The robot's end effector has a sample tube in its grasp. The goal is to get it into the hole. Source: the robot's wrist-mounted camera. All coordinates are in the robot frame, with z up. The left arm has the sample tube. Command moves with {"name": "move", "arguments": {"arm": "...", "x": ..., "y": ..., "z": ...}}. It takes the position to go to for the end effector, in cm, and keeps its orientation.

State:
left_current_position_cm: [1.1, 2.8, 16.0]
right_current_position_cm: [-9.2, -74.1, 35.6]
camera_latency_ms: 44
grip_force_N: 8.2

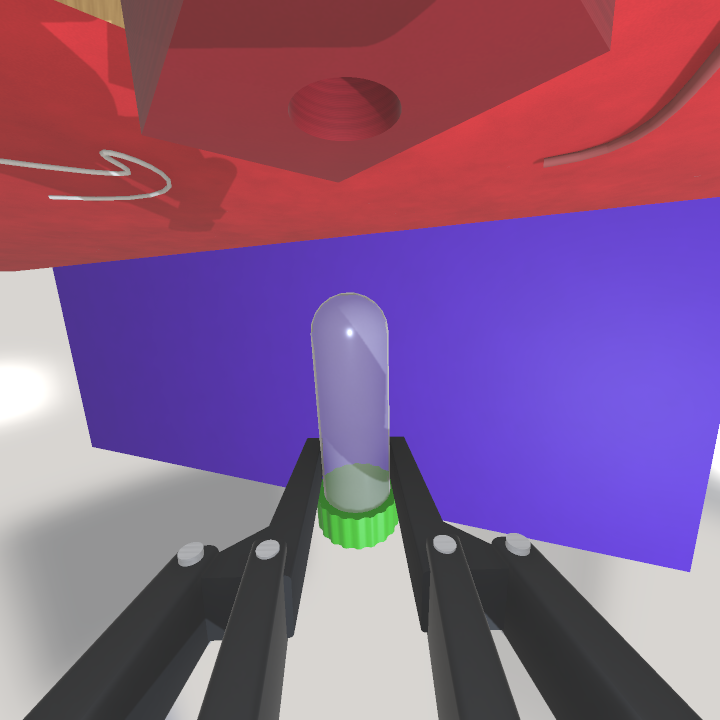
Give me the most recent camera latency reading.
44 ms
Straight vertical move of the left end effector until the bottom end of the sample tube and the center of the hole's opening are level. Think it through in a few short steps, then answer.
Now at [1.1, 2.8, 16.0]
Move by [0.0, 0.0, -4.2]
x: 1.1 + 0.0 = 1.1
y: 2.8 + 0.0 = 2.8
z: 16.0 - 4.2 = 11.8
Answer: {"name": "move", "arguments": {"arm": "left", "x": 1.1, "y": 2.8, "z": 11.8}}
